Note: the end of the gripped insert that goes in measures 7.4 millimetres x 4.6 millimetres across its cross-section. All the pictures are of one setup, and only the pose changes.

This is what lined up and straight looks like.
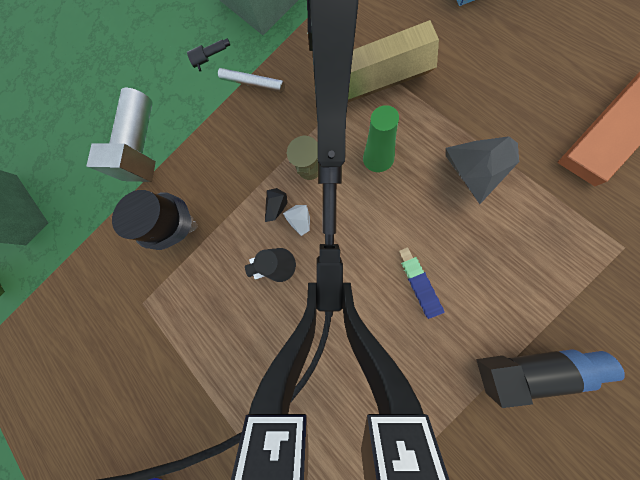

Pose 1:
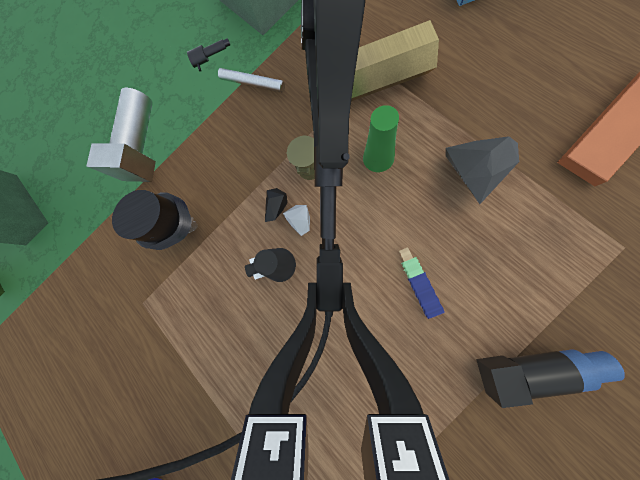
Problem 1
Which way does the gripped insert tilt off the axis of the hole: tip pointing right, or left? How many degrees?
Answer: 0°

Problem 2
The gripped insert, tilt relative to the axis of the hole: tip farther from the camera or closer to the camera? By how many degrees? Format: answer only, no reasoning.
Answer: 0°
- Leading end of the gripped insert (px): [327, 248]
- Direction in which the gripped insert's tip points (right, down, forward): [0.00, 0.98, 0.19]

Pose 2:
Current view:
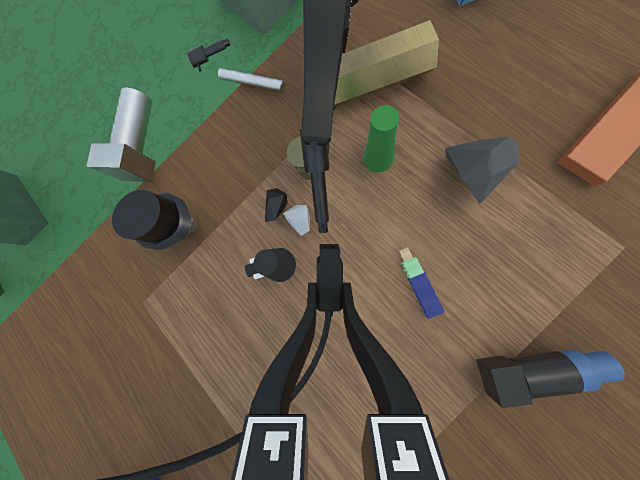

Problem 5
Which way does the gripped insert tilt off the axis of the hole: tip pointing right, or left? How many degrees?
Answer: Right, 5°

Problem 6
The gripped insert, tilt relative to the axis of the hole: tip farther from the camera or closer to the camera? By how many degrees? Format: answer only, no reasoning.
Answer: Farther, 11°
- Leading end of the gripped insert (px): [323, 230]
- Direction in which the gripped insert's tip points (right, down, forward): [0.10, 0.92, 0.37]

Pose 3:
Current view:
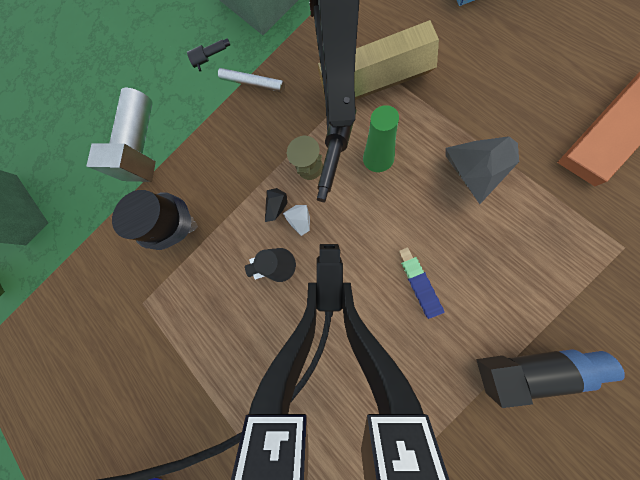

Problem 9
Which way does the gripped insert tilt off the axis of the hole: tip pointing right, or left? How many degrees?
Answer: Left, 14°

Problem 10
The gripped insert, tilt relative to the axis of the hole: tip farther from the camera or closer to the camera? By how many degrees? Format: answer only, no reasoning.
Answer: Closer, 16°
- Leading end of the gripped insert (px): [321, 200]
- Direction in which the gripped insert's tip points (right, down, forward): [-0.25, 0.96, -0.08]

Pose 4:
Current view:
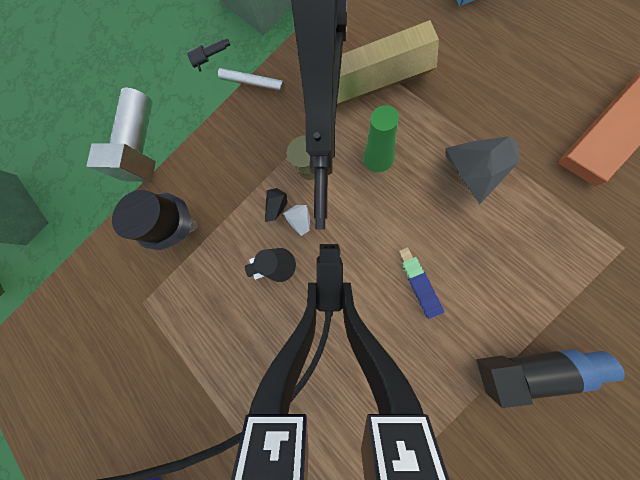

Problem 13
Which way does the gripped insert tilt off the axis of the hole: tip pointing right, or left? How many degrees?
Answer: Left, 1°

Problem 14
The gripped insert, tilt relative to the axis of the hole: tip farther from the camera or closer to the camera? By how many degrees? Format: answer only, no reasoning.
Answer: Closer, 9°
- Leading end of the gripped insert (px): [320, 229]
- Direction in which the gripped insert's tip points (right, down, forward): [-0.01, 1.00, 0.03]

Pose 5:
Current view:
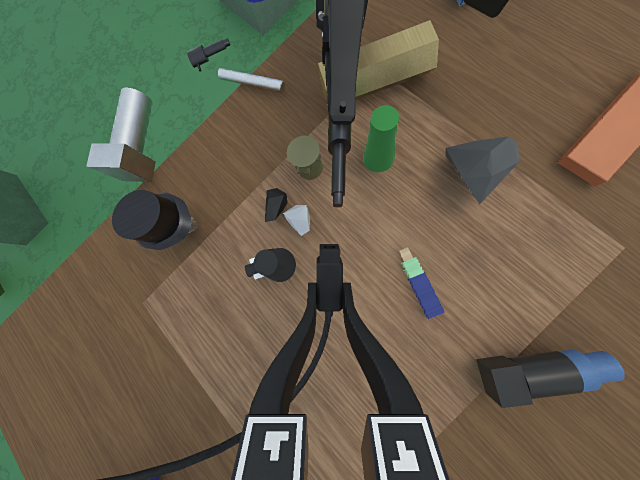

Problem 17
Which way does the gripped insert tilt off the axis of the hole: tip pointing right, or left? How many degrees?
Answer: Left, 1°

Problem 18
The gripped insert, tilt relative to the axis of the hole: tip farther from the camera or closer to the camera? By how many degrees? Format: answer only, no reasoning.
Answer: Closer, 17°
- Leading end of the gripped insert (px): [337, 205]
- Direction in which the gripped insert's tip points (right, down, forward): [-0.03, 0.99, -0.11]

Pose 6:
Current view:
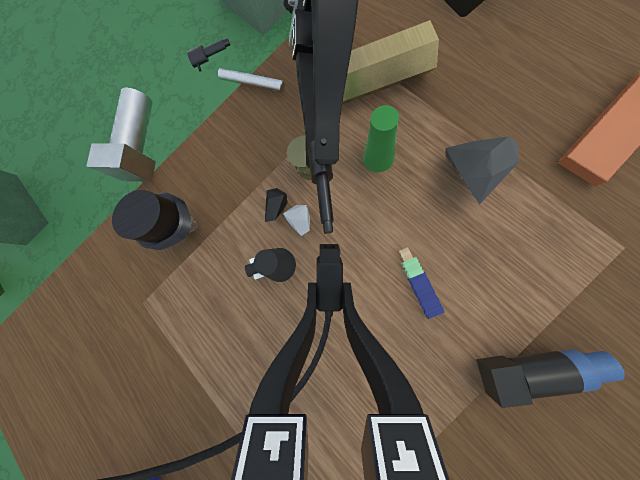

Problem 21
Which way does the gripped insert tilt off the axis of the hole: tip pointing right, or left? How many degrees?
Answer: Right, 7°

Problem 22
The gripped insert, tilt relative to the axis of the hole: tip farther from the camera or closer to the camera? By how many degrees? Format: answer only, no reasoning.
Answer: Closer, 18°
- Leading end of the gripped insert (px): [328, 232]
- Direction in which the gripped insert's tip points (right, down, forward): [0.11, 0.99, -0.13]

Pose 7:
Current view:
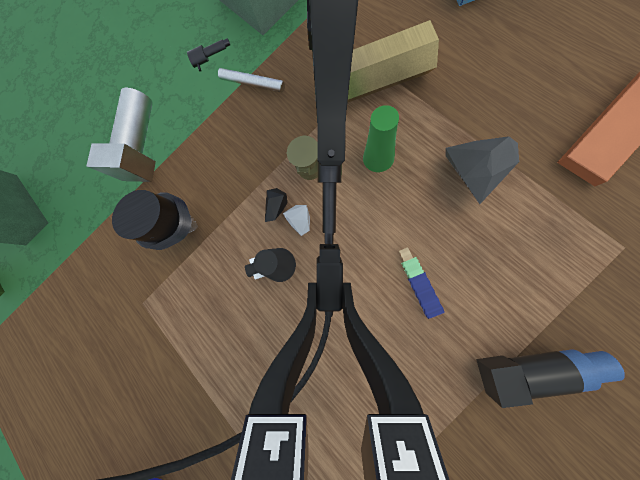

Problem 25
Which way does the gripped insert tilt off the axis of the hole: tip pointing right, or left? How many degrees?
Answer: 0°

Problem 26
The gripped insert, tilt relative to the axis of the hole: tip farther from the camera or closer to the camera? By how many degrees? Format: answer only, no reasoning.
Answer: 0°
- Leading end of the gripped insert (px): [328, 242]
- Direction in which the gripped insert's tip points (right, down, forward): [0.00, 0.98, 0.19]
